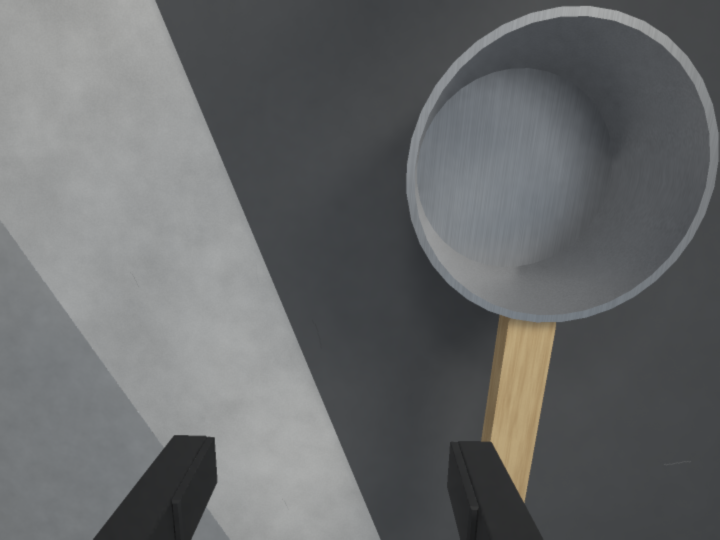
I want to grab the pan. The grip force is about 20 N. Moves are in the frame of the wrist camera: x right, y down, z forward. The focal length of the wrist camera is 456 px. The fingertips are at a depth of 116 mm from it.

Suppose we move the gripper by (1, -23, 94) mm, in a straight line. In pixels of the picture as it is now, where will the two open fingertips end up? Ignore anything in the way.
(283, 324) and (410, 326)

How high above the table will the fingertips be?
63 mm

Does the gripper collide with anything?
No
